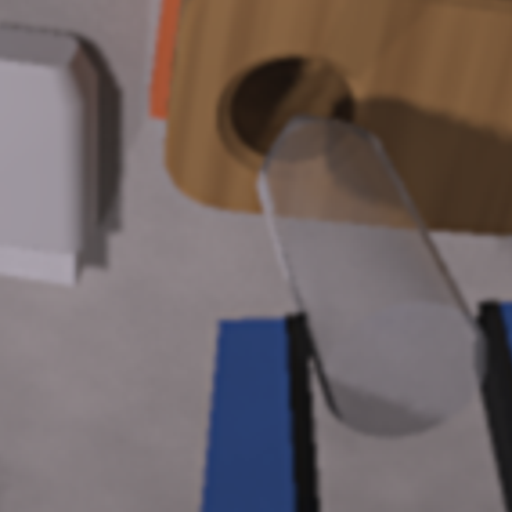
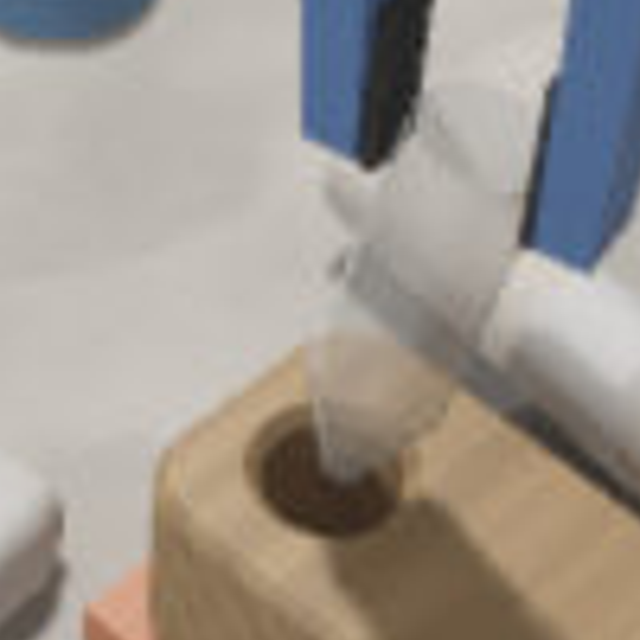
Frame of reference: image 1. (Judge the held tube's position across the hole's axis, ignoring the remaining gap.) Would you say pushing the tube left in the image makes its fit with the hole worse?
No
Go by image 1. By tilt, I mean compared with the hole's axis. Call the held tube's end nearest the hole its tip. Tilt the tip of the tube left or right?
Right
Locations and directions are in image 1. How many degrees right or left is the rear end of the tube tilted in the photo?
9° right.
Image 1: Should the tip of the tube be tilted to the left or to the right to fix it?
The tip should be tilted to the right.
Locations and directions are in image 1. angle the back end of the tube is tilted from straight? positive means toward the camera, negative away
+8°
